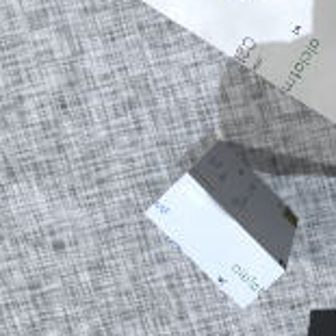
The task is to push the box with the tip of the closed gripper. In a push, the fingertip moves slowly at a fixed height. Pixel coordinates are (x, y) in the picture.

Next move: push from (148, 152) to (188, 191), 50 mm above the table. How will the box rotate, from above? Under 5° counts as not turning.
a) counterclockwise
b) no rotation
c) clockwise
b
